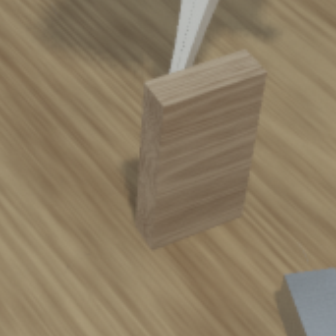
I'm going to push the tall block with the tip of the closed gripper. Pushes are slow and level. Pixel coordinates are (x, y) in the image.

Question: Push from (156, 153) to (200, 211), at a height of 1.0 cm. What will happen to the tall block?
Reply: It slides, and turns clockwise by about 25° (seen from above).
